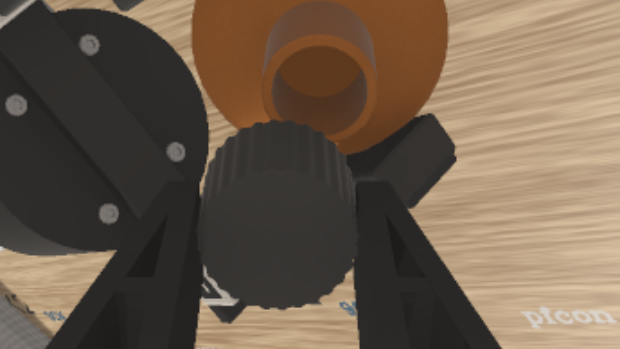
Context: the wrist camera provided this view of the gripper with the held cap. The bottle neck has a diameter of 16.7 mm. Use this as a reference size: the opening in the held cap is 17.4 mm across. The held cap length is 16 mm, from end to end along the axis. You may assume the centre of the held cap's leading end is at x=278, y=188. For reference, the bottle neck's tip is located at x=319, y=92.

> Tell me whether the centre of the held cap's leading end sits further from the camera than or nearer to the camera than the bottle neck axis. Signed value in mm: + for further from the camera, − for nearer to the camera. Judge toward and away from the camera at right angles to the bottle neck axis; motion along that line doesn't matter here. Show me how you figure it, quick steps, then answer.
Leading end at x=278, y=188, bottle neck at x=319, y=92
Gap along the axis ≈ 0.4 mm
Pushed straight on, it lands at x=278, y=187
Its miss has a component of 96.7 px further from the camera
Scale that way ≈ 6.34 px/mm
Offset = 96.7 / 6.34 = 15.3 mm
Answer: 15.3
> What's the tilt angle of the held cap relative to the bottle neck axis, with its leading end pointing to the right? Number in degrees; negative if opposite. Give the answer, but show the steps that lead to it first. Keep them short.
Leading end at x=278, y=188
10 mm back along its center line: x=278, y=220
If it were straight, that would be at x=276, y=220
The difference has a component of 1.5 px to the right
At about 7.11 px/mm, that's 1.5 / 7.11 = 0.2 mm
Its back end leans asin(0.2 / 10) = 1° that way, so its leading end points to the left
Answer: -1
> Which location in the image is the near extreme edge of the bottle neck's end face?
x=322, y=35
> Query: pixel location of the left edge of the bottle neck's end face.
x=261, y=90
